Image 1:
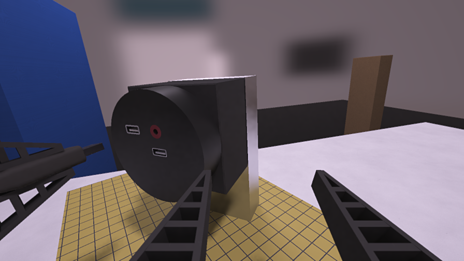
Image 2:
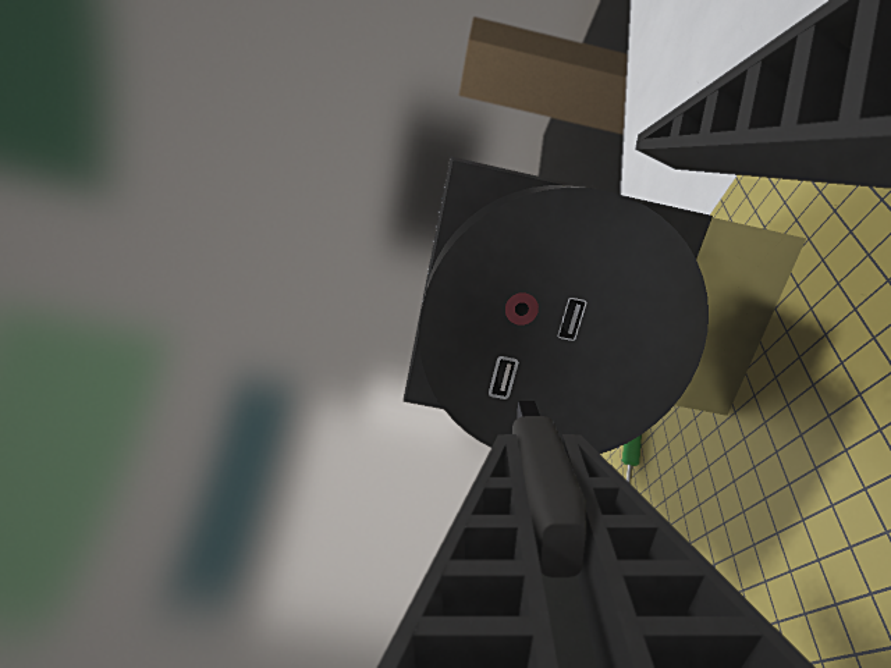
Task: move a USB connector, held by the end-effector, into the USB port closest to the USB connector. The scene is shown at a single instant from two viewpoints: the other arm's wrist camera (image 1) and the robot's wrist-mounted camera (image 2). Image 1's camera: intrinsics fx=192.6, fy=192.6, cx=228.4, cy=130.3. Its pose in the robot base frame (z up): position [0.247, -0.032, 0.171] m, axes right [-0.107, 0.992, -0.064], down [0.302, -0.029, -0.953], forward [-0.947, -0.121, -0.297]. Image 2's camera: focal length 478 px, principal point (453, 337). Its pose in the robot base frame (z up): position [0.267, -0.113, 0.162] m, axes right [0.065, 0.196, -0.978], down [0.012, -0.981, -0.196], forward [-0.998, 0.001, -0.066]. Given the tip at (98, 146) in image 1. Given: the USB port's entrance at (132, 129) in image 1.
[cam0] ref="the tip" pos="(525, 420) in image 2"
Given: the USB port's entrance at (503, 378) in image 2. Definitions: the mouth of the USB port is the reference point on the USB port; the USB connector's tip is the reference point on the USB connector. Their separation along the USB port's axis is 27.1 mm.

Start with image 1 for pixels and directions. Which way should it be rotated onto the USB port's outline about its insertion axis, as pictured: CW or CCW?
CW
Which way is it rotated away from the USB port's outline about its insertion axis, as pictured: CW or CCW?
CCW
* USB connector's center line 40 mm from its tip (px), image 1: (12, 178)
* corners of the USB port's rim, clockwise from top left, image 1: (126, 126), (137, 127), (139, 133), (127, 132)
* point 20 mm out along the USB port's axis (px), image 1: (107, 138)
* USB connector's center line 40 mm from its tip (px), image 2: (555, 524)
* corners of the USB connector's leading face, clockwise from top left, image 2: (517, 400), (534, 400), (532, 440), (515, 440)
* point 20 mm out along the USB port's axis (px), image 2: (510, 406)
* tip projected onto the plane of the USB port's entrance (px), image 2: (513, 379)
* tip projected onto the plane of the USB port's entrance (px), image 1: (133, 133)
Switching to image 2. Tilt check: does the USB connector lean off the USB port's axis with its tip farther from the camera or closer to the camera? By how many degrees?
0°
